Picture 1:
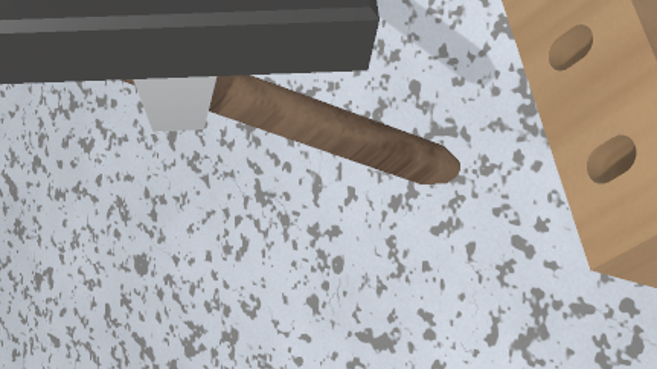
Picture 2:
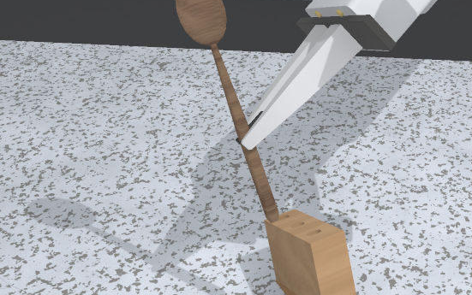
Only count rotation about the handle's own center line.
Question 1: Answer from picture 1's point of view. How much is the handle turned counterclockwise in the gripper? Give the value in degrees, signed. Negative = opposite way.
4
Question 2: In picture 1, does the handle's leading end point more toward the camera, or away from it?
Away
